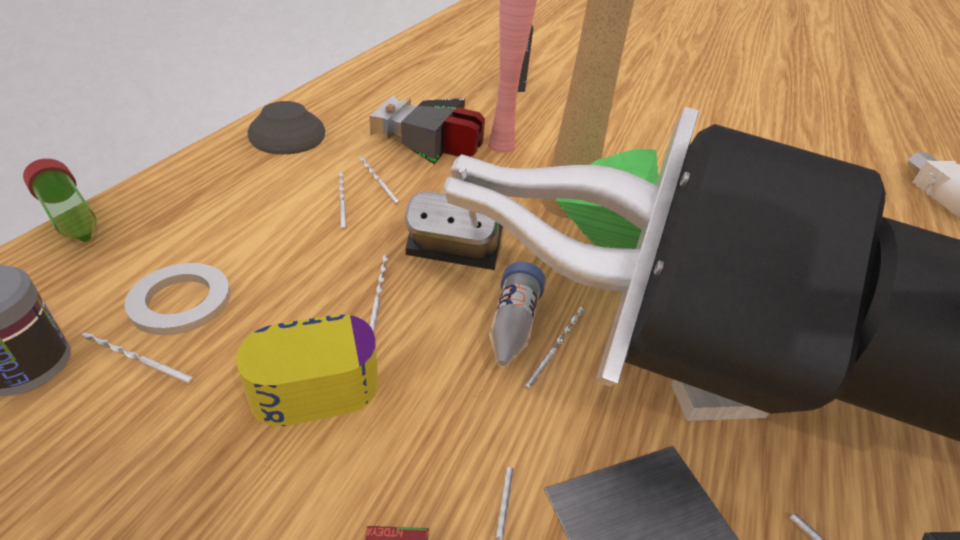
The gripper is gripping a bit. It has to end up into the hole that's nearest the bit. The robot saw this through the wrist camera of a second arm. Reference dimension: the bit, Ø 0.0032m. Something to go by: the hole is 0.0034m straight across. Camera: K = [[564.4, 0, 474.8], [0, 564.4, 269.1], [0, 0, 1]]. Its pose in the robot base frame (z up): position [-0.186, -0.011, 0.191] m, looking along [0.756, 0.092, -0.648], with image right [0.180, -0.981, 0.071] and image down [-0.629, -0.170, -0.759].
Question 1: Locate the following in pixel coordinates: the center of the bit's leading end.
[474, 224]

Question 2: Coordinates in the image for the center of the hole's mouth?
[478, 224]

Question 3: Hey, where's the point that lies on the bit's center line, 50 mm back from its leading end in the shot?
[464, 178]

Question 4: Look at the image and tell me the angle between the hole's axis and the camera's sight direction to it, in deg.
21°

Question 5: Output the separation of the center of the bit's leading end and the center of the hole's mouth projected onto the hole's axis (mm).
6.6 mm

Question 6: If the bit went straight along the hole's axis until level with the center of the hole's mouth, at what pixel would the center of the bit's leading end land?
[475, 229]

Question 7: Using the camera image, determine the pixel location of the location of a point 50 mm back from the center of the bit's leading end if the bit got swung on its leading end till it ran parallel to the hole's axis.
[469, 177]

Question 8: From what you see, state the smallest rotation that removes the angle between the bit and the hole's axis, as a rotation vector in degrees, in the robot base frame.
[2, 1, 1]

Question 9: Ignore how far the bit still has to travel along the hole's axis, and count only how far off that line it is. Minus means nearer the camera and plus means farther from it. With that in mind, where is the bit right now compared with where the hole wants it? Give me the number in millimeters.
-2.2 mm

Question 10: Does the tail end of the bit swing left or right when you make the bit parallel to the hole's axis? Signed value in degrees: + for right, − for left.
2

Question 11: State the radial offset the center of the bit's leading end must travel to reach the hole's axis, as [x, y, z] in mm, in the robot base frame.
[2.1, -0.9, 1.4]

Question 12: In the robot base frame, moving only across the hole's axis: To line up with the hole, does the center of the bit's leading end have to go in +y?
No

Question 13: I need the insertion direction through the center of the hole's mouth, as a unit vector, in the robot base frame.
[0.55, 0.00, -0.83]

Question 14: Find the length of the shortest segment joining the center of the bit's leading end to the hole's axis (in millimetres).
2.7 mm

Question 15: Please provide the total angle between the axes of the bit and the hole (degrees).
2°
